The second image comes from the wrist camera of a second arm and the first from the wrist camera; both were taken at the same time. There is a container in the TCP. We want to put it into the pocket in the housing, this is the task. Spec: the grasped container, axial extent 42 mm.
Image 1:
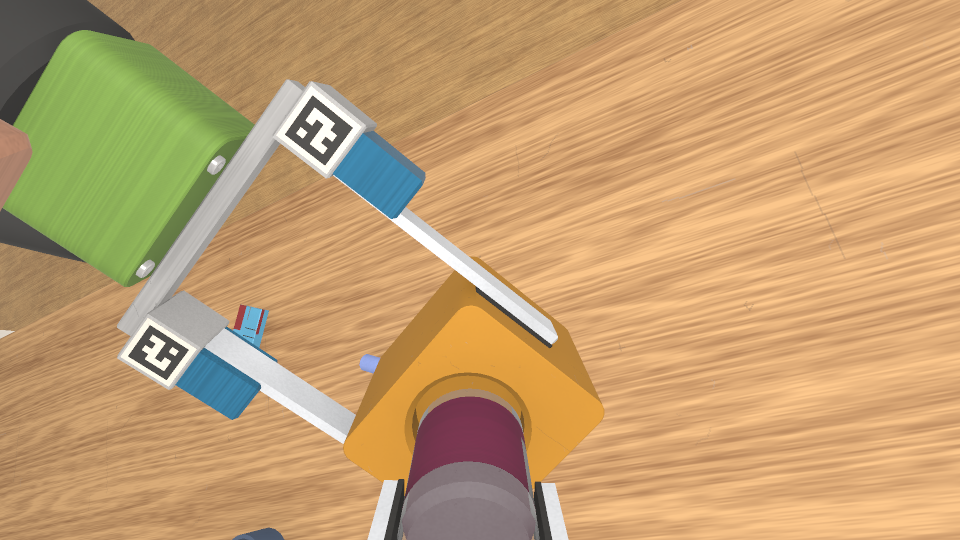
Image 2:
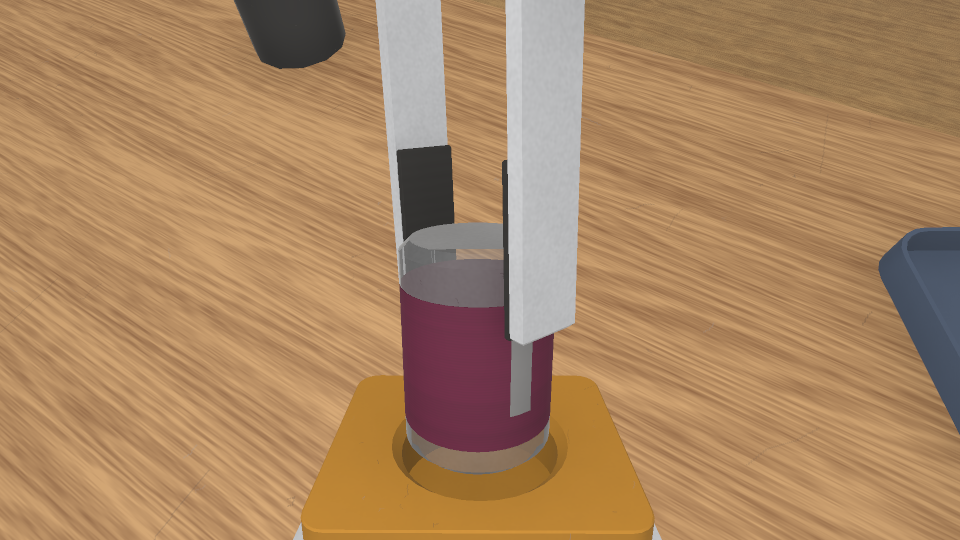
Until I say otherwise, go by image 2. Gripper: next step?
It's lined up and straight, so push it straight in.
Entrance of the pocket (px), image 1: x=468, y=430
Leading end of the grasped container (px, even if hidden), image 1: x=470, y=432
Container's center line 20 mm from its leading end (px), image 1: x=469, y=479
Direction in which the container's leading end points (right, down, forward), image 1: [0.00, -0.26, 0.97]
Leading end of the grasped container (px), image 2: x=477, y=433
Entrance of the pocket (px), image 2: x=479, y=438
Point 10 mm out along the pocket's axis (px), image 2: x=479, y=395
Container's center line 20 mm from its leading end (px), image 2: x=477, y=345
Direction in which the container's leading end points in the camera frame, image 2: [0.00, 0.96, 0.29]
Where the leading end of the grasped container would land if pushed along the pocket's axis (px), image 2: x=477, y=436
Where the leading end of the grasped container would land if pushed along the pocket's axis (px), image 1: x=470, y=430
